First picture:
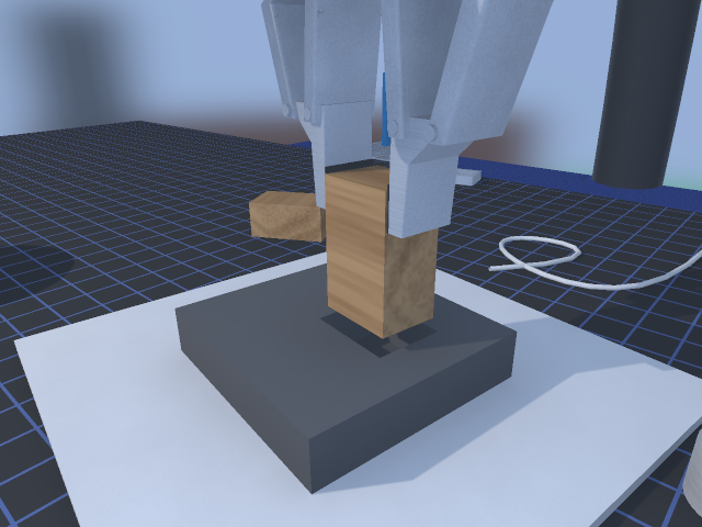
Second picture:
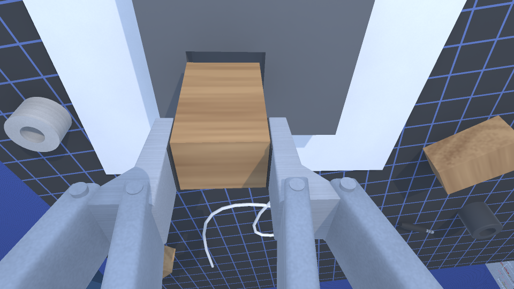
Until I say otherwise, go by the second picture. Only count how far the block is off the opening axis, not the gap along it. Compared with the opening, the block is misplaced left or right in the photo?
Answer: Left
